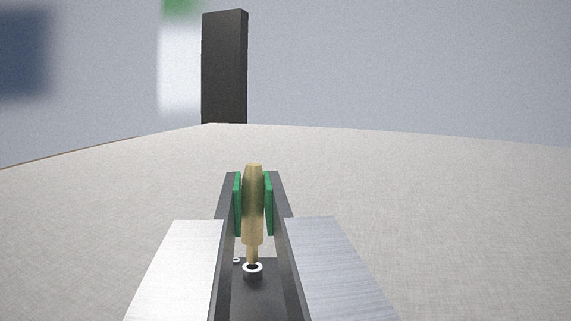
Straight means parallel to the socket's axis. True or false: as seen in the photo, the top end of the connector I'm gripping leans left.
False

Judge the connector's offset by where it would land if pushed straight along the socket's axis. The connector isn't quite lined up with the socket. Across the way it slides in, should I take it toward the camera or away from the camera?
away

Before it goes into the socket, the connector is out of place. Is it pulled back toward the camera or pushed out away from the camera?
Pulled back

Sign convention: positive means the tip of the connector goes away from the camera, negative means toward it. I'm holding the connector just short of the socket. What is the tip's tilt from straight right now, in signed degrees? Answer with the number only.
-1.9

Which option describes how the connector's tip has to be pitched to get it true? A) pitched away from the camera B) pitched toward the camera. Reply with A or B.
A
